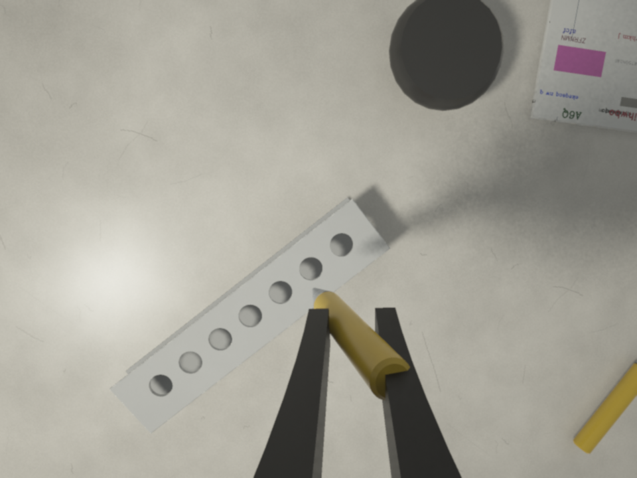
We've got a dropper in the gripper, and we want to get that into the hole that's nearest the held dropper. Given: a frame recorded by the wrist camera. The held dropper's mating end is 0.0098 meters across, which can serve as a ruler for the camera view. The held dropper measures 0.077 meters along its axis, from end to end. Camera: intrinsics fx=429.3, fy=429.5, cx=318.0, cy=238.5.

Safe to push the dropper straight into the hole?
Not yet. Tilt the dropper's tail end 10° to the left, pivoting on its leading end. Shift the dropper 0.9 mm toward the top of the picture. Then guide it straight in.
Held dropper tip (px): (314, 290)
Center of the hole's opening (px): (311, 268)
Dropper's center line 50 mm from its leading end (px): (353, 336)
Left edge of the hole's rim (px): (299, 268)
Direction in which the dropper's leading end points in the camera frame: [-0.23, -0.14, 0.96]

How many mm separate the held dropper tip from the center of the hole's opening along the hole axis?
Can't tell exactly when looking along the axis: roughly 33 to 55 mm. A side view would settle it.
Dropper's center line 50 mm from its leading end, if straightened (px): (322, 335)
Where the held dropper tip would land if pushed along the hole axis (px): (311, 270)
